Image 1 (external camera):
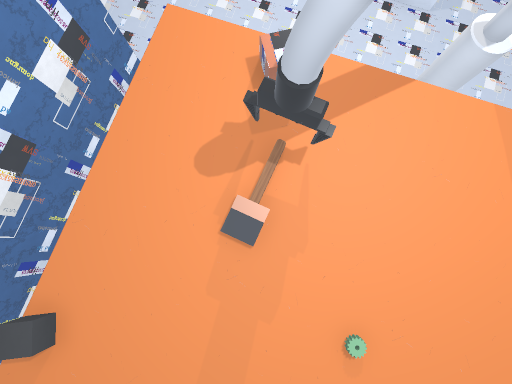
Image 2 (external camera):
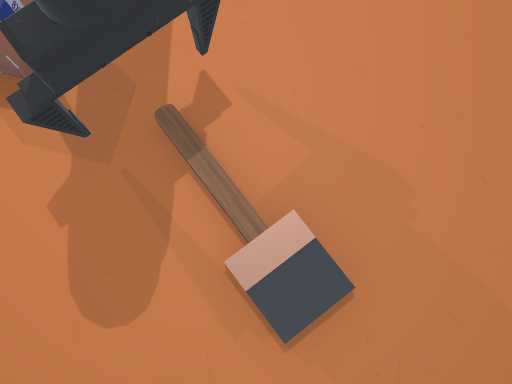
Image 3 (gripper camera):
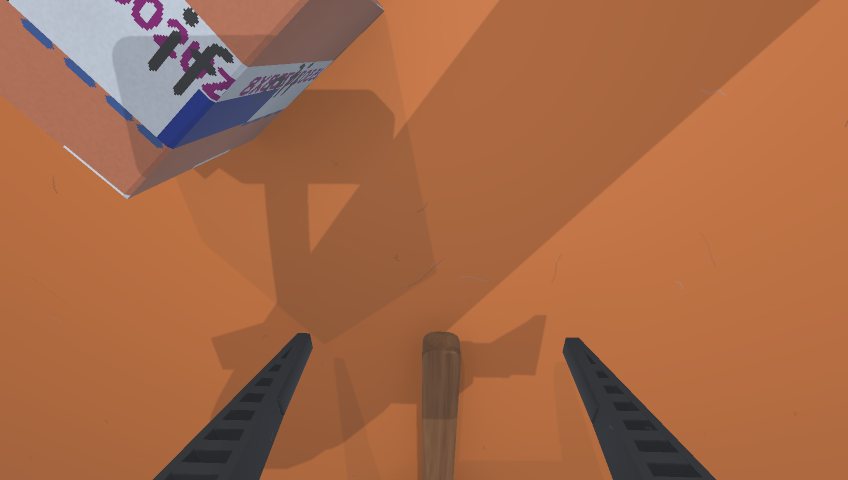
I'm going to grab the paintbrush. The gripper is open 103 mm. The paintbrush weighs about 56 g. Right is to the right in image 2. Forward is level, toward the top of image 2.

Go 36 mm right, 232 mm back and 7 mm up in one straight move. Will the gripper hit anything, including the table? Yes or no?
No
